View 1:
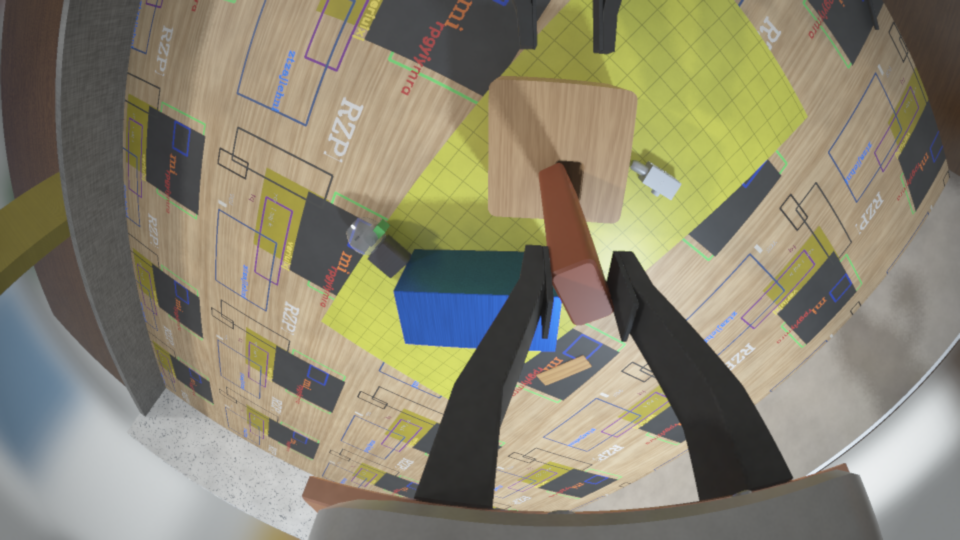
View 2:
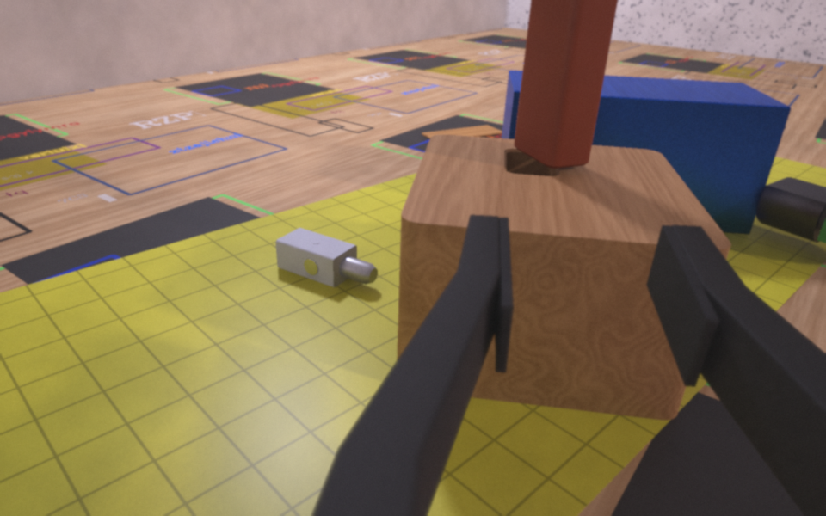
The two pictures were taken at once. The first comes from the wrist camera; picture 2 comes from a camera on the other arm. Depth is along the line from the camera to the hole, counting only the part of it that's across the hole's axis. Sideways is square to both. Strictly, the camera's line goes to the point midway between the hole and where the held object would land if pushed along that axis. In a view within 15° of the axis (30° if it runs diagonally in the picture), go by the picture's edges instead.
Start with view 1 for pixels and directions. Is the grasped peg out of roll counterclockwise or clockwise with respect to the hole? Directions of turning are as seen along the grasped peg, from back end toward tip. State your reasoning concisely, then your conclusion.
Across its tip, its midline runs from (547, 189) to (568, 180)
Matched to the hole, that would run from (546, 184) to (569, 185)
So it's rolled about 29° counterclockwise
Final answer: counterclockwise
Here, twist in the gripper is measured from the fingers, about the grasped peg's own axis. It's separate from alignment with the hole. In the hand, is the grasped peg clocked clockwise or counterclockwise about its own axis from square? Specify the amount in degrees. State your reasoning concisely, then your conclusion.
Across its tip, its midline runs from (547, 189) to (568, 180)
Square in the fingers, that would run from (546, 184) to (569, 185)
So it's rolled about 29° counterclockwise
Final answer: counterclockwise, 29°
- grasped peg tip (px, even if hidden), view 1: (557, 185)
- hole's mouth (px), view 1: (567, 181)
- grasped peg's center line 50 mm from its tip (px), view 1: (565, 215)
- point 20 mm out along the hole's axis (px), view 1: (571, 192)
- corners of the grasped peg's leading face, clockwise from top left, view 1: (538, 172), (560, 163), (576, 197), (555, 206)
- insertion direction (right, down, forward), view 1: [0.11, -0.54, 0.83]
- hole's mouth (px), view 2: (530, 161)
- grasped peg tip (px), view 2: (549, 156)
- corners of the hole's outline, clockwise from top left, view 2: (506, 148), (552, 152), (558, 176), (506, 172)
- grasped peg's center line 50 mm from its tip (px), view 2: (570, 16)
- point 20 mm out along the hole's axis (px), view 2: (537, 109)
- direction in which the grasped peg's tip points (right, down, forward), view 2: [-0.04, 0.89, 0.46]
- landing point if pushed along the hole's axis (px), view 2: (548, 161)
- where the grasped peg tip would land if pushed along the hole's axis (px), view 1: (557, 183)
